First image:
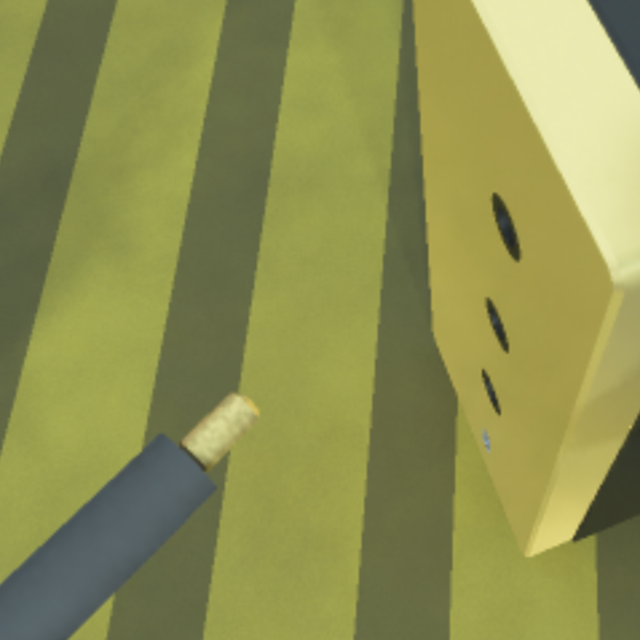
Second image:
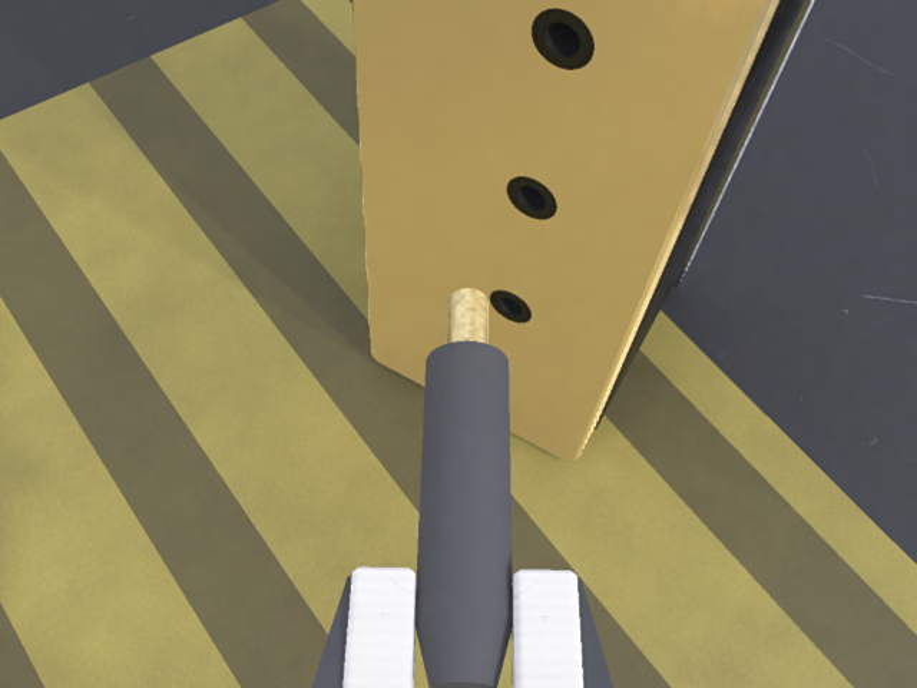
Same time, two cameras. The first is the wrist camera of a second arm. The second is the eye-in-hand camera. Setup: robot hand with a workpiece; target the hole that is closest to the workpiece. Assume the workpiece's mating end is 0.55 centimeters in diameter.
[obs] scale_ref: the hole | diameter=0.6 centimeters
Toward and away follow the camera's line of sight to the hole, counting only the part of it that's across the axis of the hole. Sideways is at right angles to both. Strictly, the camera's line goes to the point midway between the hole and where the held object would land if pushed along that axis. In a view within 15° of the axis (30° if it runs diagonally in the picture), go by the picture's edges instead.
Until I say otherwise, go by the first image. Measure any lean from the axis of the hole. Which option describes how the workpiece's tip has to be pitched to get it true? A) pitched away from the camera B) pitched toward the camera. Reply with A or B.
B
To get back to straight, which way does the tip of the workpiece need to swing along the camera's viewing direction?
Toward the camera
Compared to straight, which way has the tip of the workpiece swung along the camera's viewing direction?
Away from the camera
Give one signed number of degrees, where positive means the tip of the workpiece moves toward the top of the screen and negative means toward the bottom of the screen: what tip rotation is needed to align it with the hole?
-24
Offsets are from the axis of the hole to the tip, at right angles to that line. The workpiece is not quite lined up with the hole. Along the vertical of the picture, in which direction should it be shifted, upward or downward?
Upward
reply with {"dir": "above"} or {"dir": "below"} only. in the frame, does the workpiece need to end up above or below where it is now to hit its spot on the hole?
{"dir": "above"}
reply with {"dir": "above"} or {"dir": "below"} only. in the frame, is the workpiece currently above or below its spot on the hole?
{"dir": "below"}
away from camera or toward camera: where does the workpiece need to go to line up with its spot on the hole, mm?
toward camera, 6 mm
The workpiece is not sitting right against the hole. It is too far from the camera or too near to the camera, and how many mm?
Too far from the camera, by 6 mm.
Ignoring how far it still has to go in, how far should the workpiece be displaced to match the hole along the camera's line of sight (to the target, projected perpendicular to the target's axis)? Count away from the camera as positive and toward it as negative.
-6 mm
